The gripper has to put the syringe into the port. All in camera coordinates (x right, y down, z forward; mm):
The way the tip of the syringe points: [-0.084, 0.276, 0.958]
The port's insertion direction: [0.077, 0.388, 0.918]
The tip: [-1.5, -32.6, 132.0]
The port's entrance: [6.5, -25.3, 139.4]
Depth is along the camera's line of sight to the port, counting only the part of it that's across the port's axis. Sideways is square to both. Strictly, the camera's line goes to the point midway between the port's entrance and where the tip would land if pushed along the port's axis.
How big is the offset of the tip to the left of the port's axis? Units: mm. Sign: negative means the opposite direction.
7
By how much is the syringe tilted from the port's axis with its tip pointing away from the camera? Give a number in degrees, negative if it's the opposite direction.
8
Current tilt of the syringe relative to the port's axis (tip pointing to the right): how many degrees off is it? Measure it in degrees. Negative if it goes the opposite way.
-9
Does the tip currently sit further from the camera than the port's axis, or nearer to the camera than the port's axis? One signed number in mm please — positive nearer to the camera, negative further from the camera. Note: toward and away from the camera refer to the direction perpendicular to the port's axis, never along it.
-4
